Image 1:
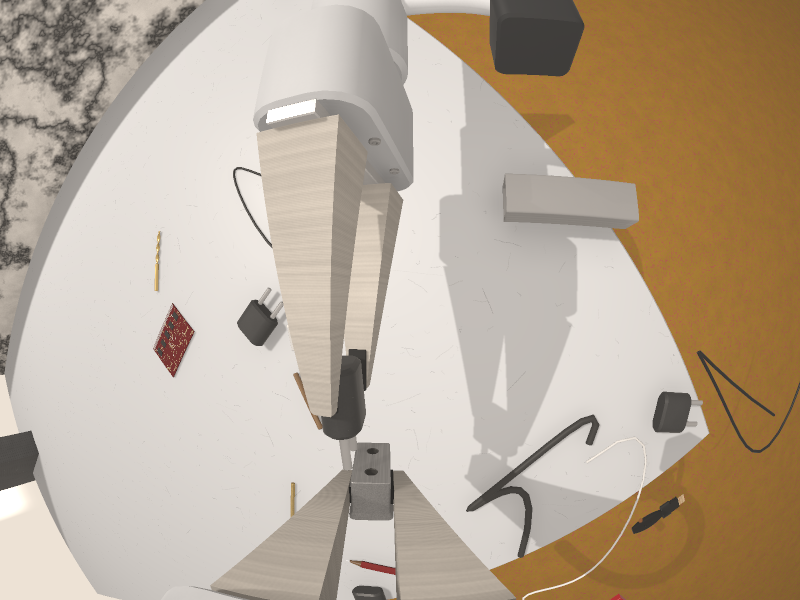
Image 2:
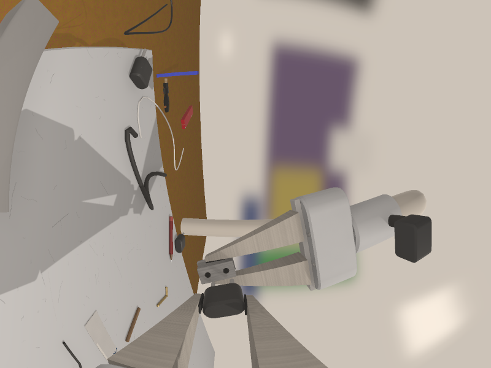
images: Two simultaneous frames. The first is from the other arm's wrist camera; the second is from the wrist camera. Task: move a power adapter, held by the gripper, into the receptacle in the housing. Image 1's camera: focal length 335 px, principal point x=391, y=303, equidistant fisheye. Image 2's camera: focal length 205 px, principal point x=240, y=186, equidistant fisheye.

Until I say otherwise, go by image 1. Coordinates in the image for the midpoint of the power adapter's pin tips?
x=350, y=458

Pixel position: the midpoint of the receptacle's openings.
x=372, y=460

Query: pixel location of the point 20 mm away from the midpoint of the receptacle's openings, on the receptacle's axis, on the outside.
x=371, y=426

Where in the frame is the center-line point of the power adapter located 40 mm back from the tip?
x=341, y=381

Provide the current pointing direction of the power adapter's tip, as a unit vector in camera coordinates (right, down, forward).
[0.08, 1.00, 0.06]

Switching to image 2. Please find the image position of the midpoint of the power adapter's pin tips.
x=222, y=282

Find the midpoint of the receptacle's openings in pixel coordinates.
x=216, y=273

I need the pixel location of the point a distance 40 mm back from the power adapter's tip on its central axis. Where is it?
x=223, y=304

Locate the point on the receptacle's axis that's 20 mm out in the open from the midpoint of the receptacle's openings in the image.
x=217, y=280

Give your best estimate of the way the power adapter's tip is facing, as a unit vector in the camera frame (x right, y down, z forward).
[-0.10, -0.05, 0.99]

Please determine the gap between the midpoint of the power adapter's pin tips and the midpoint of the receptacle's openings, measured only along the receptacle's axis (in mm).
3.0 mm

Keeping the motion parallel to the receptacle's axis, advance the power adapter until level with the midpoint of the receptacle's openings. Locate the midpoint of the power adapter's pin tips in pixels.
x=222, y=280

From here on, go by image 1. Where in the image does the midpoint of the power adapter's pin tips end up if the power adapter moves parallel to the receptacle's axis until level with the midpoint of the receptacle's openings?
x=351, y=463

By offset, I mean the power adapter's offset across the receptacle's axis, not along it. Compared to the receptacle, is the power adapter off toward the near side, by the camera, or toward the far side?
Toward the near side, 2.3 mm.

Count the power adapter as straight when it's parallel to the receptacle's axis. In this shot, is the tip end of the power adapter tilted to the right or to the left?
It's tilted to the right.

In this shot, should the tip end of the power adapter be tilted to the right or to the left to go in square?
It should be tilted to the left.

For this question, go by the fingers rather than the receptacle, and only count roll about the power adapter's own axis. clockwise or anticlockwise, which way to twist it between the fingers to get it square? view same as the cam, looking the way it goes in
clockwise

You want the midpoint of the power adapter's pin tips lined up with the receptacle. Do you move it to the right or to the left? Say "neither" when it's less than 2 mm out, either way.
Right

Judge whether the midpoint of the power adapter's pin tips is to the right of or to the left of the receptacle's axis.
Left

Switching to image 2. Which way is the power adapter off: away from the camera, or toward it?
away
